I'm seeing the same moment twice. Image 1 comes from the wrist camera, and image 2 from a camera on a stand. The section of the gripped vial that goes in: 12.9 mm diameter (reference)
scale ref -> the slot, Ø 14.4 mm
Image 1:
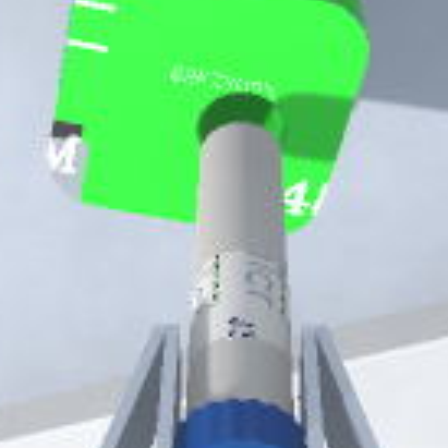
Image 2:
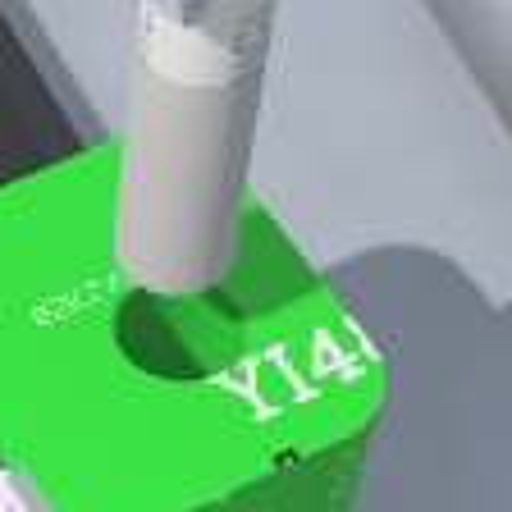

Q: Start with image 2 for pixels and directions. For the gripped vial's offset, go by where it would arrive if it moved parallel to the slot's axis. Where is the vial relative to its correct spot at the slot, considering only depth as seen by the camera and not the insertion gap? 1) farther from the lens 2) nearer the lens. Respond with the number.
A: 1

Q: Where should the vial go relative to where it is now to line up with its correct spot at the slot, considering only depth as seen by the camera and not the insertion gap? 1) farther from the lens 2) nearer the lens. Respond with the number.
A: 2

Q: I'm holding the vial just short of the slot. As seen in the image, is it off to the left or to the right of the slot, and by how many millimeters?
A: To the left, 1.9 mm

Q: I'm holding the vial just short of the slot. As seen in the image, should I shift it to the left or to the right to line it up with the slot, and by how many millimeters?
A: To the right, 1.9 mm
